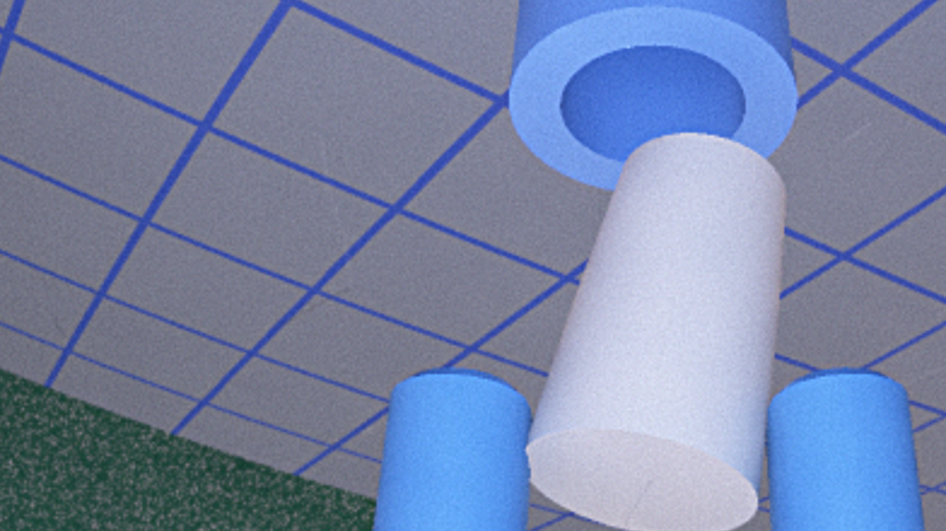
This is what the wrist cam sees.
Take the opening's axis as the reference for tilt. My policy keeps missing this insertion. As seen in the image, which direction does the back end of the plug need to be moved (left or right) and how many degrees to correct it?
Right, 10.9 degrees

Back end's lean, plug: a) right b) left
b

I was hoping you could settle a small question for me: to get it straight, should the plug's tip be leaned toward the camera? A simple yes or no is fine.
Yes

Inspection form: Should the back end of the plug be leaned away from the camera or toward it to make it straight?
The back end should be leaned 4.2° away from the camera.

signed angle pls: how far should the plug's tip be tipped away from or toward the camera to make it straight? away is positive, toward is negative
-4.2°

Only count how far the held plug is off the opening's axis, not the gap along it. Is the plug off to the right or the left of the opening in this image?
The right

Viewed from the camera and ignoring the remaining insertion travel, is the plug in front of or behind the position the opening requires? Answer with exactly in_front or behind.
behind

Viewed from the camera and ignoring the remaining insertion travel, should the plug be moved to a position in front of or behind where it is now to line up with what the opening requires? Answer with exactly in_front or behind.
in_front
